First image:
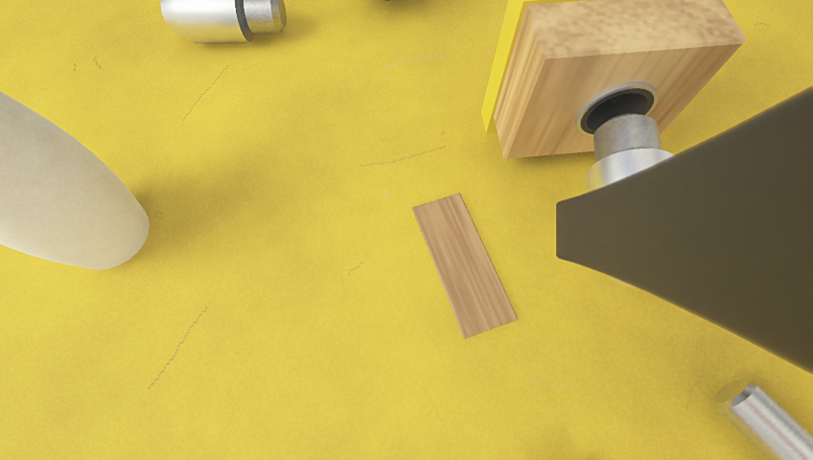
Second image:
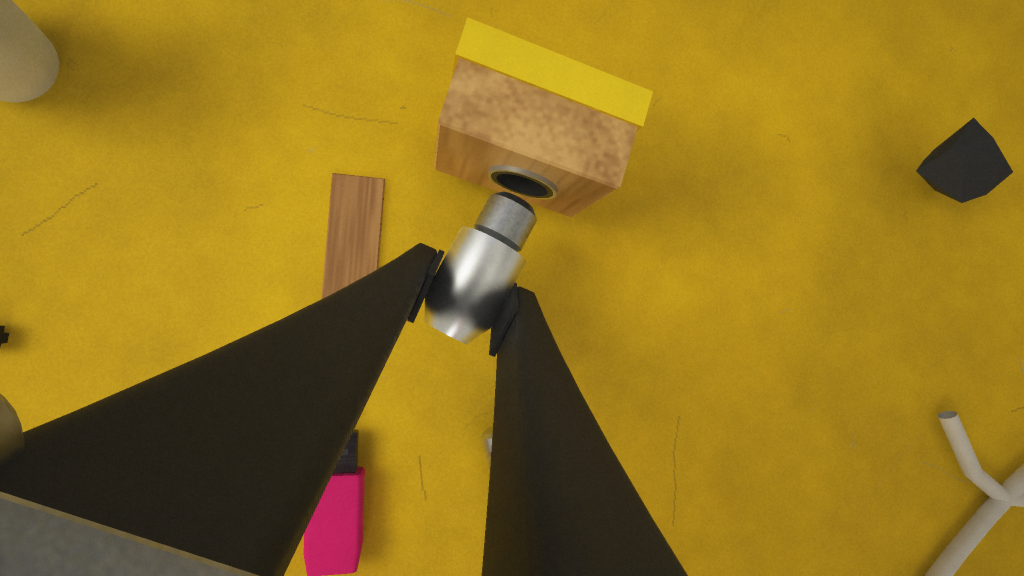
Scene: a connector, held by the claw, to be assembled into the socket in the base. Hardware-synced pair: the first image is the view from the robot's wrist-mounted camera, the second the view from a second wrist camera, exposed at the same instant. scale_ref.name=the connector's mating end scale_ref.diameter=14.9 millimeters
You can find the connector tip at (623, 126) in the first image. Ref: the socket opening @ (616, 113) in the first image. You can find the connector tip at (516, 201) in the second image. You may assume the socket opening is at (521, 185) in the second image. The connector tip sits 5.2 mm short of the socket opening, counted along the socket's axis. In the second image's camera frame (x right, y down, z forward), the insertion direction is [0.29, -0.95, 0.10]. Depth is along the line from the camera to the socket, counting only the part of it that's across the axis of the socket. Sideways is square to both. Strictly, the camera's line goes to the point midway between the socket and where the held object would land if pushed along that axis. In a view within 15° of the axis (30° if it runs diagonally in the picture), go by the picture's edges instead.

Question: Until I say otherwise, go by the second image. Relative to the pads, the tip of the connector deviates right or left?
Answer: Right
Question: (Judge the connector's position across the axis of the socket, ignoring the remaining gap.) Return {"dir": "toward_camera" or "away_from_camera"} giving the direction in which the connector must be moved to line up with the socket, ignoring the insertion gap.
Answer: {"dir": "away_from_camera"}
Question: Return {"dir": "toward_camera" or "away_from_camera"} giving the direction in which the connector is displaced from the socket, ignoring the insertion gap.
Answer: {"dir": "toward_camera"}
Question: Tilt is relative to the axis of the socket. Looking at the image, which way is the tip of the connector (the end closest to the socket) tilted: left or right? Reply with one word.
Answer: right
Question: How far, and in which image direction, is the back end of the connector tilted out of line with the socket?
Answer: 11° to the left
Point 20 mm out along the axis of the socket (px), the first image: (641, 176)
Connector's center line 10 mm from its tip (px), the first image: (628, 158)
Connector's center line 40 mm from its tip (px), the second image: (448, 328)
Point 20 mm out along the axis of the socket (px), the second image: (501, 252)
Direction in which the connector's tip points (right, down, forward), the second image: [0.46, -0.88, 0.11]
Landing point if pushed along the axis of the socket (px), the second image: (522, 184)
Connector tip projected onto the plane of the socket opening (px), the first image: (617, 110)
